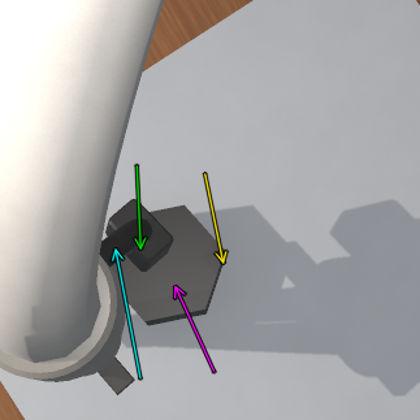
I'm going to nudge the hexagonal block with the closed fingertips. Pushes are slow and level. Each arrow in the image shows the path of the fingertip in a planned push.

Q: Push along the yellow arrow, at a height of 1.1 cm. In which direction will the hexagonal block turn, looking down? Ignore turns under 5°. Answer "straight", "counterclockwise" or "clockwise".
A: clockwise
